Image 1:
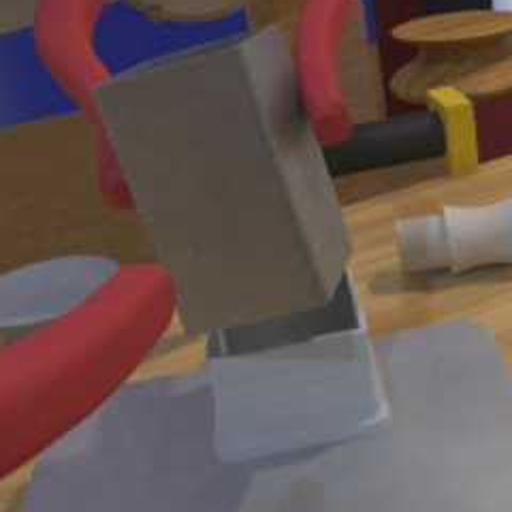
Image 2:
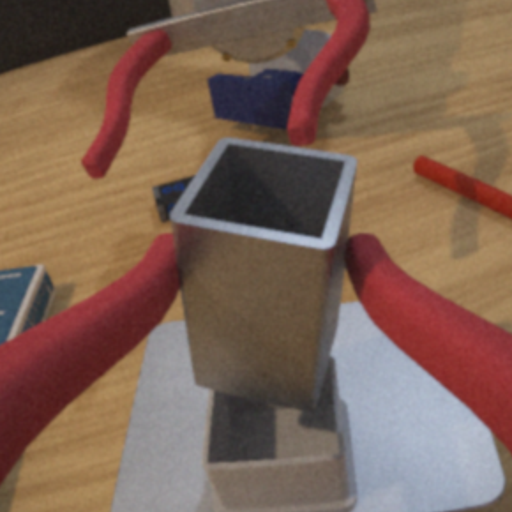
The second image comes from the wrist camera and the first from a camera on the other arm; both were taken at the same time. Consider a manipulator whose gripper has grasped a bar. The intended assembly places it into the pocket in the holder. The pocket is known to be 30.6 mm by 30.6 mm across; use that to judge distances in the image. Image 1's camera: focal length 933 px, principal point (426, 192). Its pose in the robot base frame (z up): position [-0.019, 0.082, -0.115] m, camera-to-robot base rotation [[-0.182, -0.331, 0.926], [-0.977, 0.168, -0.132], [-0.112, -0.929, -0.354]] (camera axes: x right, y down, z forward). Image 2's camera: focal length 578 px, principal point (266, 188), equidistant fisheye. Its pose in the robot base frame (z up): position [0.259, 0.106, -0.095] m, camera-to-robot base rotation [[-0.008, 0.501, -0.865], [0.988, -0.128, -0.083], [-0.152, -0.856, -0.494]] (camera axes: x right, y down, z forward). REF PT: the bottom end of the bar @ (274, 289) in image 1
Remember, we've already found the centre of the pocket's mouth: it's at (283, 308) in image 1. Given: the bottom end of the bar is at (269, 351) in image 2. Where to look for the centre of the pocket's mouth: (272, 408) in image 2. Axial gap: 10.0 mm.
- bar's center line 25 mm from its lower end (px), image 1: (233, 177)
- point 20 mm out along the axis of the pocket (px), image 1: (267, 225)
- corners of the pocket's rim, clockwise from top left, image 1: (215, 291), (345, 268), (360, 328), (211, 356)
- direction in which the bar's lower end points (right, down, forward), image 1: [0.28, 0.92, 0.28]
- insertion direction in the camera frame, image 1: [0.11, 0.93, 0.35]
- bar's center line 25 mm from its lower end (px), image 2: (269, 280)
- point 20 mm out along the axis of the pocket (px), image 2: (259, 354)
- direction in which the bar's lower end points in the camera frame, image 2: [0.00, 0.81, 0.59]
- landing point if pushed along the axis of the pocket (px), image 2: (274, 377)
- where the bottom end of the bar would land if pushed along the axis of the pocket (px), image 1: (282, 331)
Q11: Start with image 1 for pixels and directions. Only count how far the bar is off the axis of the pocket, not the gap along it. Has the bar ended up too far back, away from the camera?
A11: No
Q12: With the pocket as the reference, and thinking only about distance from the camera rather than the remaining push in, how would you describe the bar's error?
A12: Closer to the camera than the target
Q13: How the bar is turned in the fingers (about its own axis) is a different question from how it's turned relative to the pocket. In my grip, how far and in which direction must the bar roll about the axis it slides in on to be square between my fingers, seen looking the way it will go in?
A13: 16° counterclockwise
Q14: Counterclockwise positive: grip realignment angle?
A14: +16°
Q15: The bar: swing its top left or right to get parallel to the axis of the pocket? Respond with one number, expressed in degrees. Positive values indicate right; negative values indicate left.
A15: 8
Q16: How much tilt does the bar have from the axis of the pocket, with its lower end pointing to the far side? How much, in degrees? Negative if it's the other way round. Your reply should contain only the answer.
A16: -6
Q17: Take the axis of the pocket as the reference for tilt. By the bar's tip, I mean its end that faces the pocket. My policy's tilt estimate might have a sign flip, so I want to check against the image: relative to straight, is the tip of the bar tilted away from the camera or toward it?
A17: The tip is tilted toward the camera.
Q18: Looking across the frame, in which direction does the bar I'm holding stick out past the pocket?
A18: To the left.
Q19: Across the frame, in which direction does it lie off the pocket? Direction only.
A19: left
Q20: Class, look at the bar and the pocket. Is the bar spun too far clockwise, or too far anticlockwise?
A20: clockwise
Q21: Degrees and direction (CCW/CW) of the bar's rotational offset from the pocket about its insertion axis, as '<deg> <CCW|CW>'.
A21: 16 CW
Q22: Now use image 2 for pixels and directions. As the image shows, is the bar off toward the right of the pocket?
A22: Yes
